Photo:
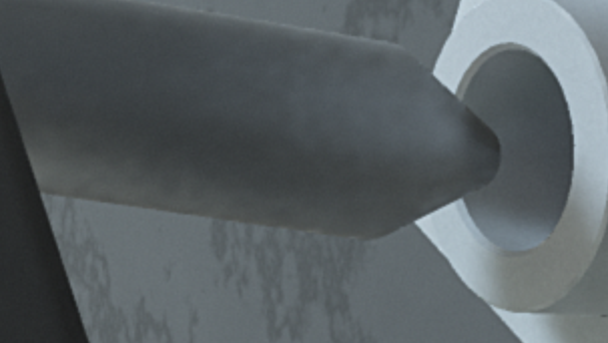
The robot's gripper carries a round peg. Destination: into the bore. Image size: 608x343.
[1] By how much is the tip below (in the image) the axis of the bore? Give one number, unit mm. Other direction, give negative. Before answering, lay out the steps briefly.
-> Tip at (481, 157), bore at (505, 148)
Gap along the axis ≈ 2.5 mm
Pushed straight in, it lands at (500, 158)
Its miss has a component of 9.5 px down in the image
Scale that way ≈ 8.2 px/mm
Offset = 9.5 / 8.2 = 1.2 mm
Answer: 1.2
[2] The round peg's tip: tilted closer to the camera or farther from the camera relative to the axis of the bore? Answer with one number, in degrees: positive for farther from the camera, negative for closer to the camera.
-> 3
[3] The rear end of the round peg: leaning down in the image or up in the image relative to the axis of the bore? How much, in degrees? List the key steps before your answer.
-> Tip at (481, 157)
50 mm back along its center line: (95, 96)
If it were straight, that would be at (85, 136)
The difference has a component of 39.8 px up in the image
At about 8.49 px/mm, that's 39.8 / 8.49 = 4.7 mm
Its rear end leans asin(4.7 / 50) = 5° that way, so its tip points down in the image
Answer: Up, 5°
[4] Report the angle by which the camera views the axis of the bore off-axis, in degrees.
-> 58°
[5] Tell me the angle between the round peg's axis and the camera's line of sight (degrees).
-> 56°
